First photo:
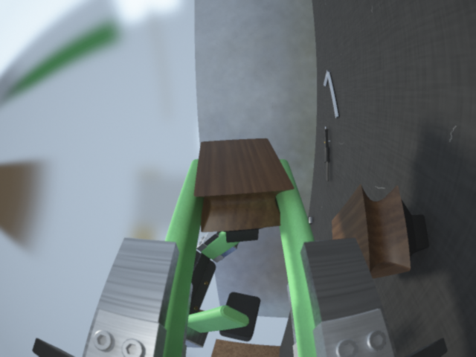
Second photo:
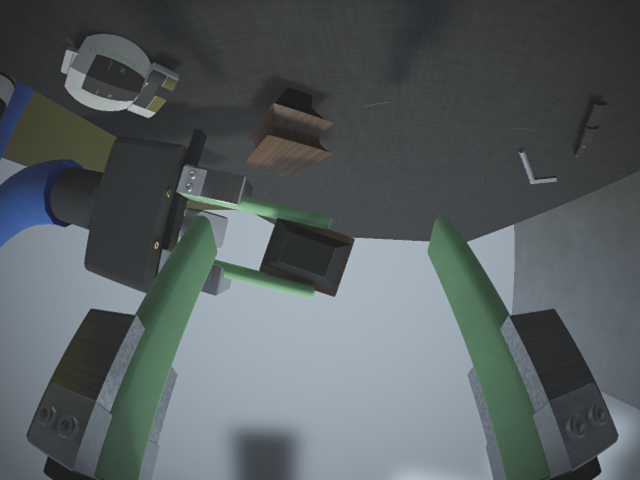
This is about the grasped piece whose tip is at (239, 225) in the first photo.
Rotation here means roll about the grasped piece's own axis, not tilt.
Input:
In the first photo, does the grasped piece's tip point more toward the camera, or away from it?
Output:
away
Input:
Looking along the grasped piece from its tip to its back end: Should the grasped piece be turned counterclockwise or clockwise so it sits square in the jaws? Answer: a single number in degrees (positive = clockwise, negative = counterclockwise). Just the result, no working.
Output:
-6
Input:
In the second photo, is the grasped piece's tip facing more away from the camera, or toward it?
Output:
toward
